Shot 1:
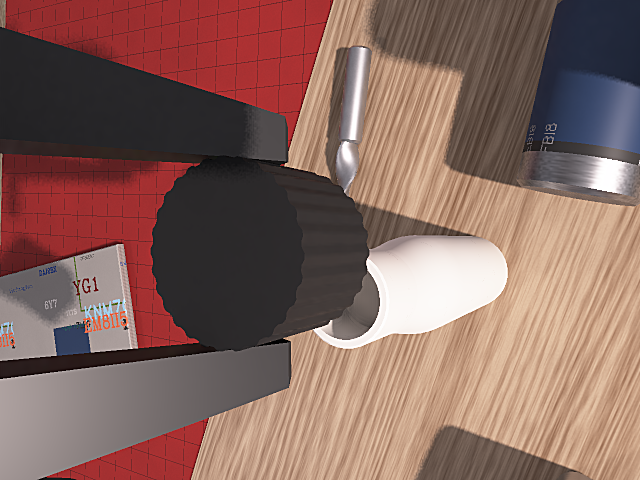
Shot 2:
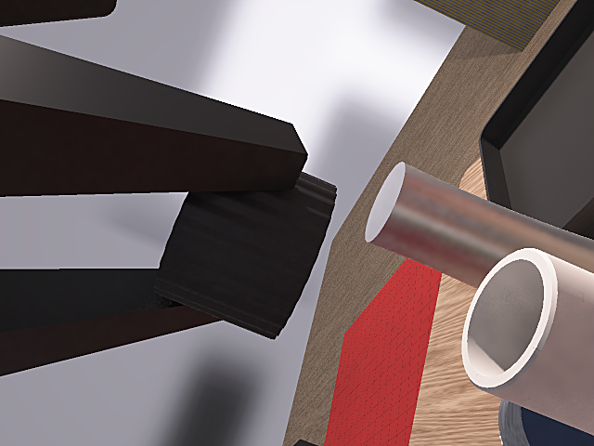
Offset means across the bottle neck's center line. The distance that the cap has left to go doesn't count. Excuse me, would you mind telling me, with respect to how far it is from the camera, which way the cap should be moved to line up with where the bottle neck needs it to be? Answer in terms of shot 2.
Nearer the camera
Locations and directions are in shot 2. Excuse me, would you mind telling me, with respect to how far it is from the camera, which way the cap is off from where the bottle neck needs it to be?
Too far from the camera
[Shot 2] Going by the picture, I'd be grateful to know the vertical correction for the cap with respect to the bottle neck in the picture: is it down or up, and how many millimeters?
Up, 4 mm
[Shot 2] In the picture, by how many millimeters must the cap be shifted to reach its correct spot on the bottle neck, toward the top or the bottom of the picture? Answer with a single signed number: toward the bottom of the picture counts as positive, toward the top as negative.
-4 mm
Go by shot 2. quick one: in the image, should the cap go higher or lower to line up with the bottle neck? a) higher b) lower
a
